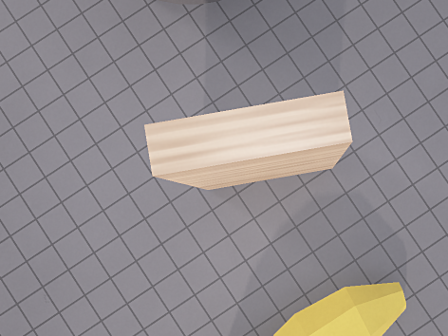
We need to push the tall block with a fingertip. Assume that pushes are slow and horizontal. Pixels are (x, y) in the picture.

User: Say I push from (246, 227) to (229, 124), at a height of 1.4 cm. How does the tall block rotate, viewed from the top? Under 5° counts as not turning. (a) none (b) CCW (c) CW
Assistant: c
